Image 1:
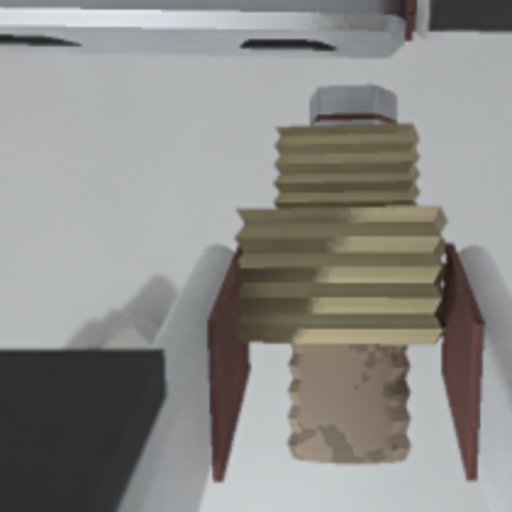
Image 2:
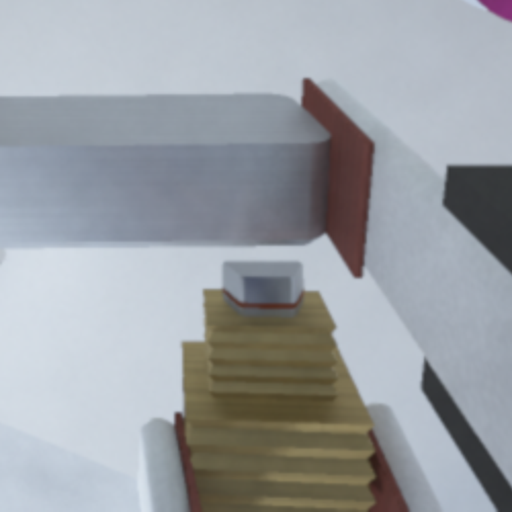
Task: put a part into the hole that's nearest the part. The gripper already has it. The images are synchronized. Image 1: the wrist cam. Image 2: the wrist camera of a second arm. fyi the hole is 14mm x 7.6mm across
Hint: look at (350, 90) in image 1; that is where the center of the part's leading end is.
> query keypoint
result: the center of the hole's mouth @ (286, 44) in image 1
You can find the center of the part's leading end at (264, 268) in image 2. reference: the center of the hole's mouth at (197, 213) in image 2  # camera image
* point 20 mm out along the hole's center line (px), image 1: (282, 183)
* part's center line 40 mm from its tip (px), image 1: (349, 386)
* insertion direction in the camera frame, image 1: [0.02, -1.00, 0.03]
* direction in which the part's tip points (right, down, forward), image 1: [0.00, -0.99, 0.15]
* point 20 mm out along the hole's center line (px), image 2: (195, 328)
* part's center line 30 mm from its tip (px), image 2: (269, 456)
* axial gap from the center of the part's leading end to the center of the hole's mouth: 7 mm
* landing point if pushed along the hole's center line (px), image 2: (265, 225)
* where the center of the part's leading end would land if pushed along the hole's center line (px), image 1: (351, 40)
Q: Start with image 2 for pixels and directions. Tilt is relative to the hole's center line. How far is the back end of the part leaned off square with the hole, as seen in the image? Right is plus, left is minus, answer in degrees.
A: 3°
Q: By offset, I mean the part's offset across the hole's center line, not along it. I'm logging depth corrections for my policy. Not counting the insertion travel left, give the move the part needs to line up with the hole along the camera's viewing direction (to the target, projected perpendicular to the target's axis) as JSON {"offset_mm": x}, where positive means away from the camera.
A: {"offset_mm": 2}
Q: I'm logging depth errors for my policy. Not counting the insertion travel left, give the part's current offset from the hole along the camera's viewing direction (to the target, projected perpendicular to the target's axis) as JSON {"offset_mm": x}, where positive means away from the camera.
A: {"offset_mm": -2}
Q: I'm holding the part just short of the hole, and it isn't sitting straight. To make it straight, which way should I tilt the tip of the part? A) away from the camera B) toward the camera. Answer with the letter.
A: B
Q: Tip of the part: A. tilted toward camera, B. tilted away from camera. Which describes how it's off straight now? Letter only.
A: B
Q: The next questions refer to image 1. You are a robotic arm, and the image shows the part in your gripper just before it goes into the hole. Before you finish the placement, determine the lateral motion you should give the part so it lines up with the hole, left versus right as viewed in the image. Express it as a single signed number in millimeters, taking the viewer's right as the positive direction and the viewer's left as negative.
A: -9 mm
